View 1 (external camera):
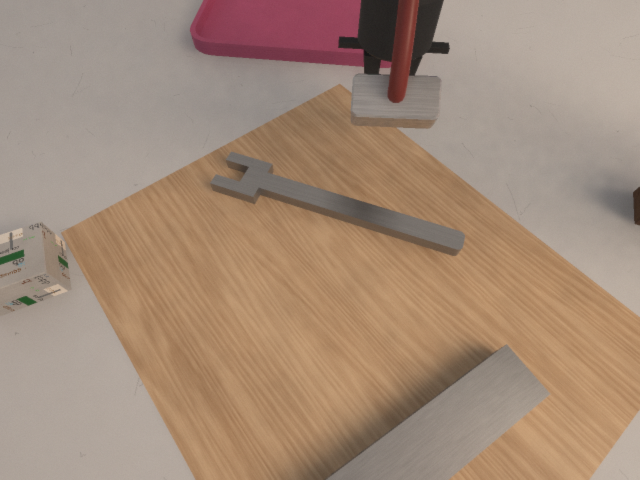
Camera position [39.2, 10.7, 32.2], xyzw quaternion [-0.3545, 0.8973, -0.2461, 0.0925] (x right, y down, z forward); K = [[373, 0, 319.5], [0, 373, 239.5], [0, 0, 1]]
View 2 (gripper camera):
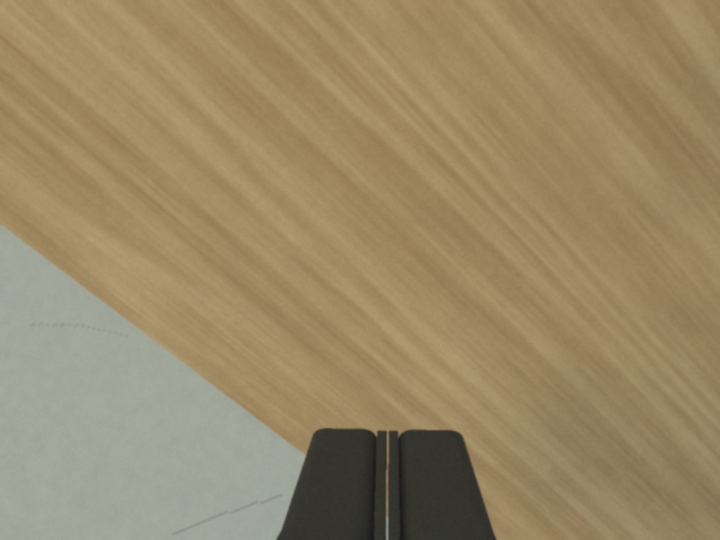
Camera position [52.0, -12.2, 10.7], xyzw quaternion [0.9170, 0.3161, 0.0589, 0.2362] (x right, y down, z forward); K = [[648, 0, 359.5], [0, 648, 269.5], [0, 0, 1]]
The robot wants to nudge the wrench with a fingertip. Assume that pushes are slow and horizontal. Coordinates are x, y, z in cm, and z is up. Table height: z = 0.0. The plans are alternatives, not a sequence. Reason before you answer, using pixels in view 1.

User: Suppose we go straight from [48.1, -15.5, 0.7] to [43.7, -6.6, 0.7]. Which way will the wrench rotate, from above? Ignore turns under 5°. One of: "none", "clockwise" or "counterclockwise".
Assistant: Center of mass: [323, 202]
Path: [423, 186] to [407, 266]
Looking along the push, its line passes 9.7 cm left of the center of mass.
Pushing on the left turns it clockwise.
Answer: clockwise

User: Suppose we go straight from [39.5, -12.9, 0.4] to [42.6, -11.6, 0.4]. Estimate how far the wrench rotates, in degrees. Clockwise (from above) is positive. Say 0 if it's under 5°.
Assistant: Center of mass: [323, 202]
Path: [480, 252] to [445, 241]
The line of the push goes through the center of mass.
That leaves almost no lever to turn it.
Answer: 0
